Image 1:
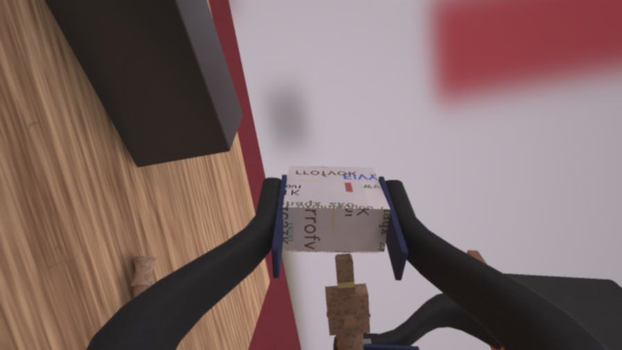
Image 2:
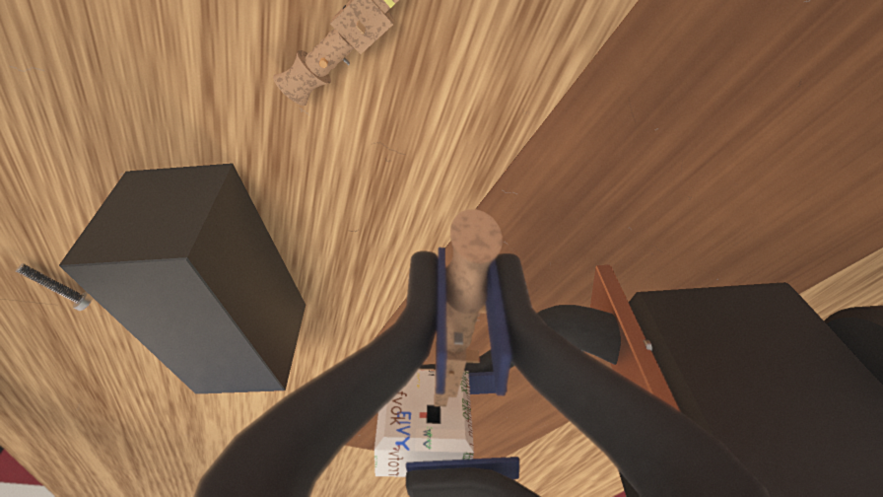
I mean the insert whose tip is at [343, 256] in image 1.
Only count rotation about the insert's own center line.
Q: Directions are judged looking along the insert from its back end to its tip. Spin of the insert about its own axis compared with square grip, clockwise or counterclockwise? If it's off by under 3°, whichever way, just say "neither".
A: neither
